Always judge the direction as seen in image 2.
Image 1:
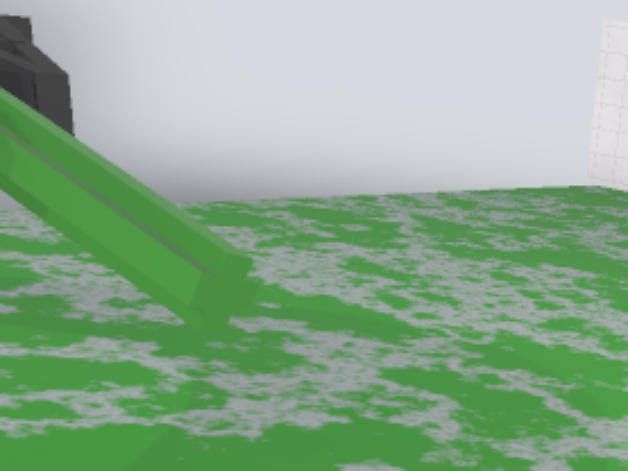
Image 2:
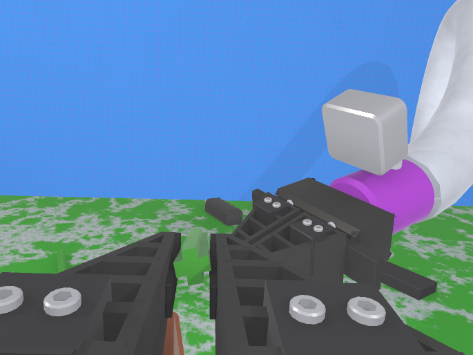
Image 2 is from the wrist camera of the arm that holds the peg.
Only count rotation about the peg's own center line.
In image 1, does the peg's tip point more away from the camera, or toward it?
Toward

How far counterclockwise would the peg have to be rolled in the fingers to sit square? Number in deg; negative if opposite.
-13

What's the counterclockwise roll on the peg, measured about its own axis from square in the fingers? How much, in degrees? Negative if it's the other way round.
13
